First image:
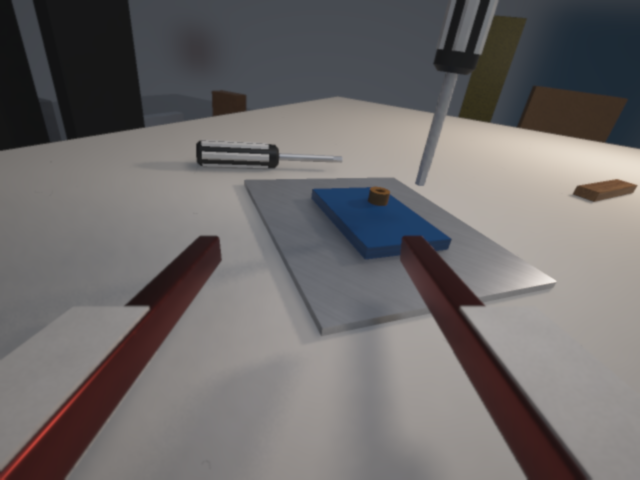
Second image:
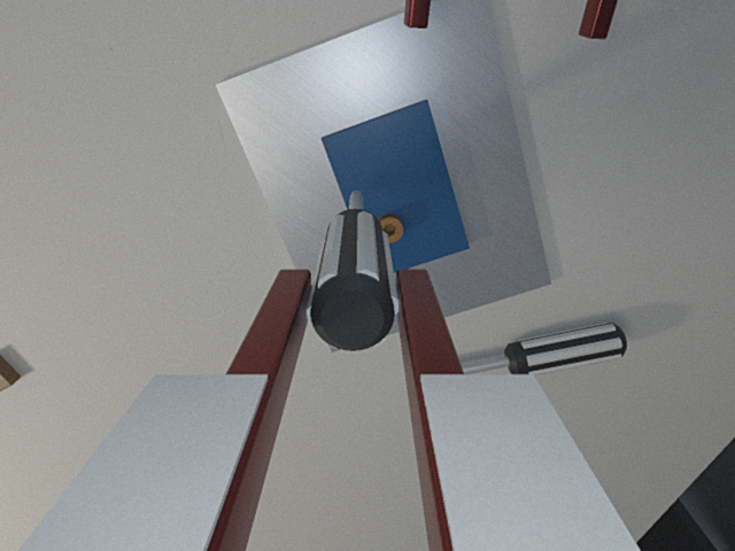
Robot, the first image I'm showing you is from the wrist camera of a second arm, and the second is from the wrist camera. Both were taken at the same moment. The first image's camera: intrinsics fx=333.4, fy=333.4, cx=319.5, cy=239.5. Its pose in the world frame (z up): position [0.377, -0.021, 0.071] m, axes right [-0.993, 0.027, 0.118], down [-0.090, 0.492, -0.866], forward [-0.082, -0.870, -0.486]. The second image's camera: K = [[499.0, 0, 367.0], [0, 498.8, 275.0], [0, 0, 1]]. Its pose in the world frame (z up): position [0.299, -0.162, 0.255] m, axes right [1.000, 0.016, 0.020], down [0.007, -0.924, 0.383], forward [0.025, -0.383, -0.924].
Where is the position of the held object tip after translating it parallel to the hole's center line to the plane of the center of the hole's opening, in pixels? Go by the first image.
x=413, y=205

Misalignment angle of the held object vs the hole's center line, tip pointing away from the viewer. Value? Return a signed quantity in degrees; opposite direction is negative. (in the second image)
0

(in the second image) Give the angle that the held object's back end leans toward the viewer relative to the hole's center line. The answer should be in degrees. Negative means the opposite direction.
0

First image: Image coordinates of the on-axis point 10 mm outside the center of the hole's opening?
x=383, y=177

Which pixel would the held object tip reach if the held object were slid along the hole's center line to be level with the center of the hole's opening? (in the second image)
x=356, y=189

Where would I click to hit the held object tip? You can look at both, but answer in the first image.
x=419, y=184

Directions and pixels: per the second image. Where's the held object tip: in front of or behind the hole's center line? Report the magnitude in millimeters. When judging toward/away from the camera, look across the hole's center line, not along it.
in front, 25 mm

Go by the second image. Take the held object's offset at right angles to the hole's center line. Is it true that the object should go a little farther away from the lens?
Yes

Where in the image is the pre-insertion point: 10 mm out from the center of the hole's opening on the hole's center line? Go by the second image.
x=391, y=235

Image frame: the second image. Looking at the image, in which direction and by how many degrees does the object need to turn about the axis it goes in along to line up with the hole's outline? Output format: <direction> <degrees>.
counterclockwise 19

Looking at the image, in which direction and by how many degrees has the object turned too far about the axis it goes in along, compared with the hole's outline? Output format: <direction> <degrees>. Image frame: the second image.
clockwise 19

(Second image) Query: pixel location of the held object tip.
x=356, y=196

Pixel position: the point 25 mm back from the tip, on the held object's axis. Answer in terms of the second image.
x=356, y=208

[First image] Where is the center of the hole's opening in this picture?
x=380, y=190

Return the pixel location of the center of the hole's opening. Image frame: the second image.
x=390, y=230

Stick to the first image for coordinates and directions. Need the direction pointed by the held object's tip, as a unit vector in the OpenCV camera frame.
[-0.13, 0.86, 0.49]
